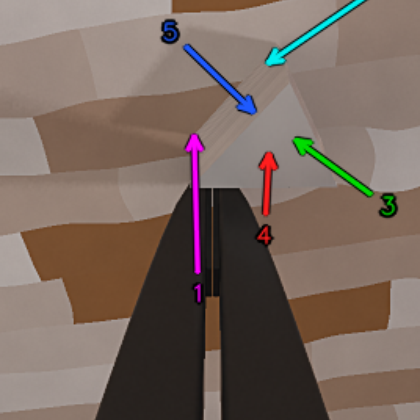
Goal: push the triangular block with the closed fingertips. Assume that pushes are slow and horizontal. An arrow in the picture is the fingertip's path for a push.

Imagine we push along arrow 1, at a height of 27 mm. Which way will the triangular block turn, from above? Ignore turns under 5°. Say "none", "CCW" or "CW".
CW
